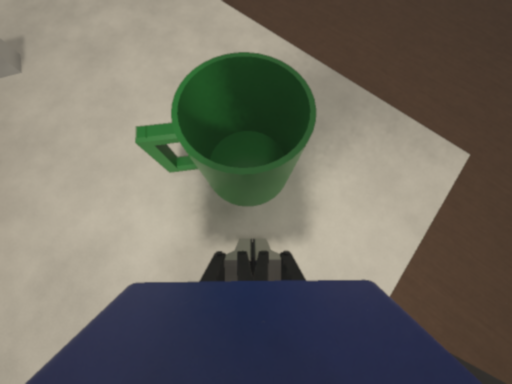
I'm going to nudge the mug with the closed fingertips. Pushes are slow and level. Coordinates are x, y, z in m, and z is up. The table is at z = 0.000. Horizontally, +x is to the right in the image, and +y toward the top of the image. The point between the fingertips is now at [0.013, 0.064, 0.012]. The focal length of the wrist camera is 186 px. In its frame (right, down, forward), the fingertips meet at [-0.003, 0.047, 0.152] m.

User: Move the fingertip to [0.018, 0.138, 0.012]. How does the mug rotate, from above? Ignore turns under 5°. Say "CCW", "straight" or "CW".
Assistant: CCW
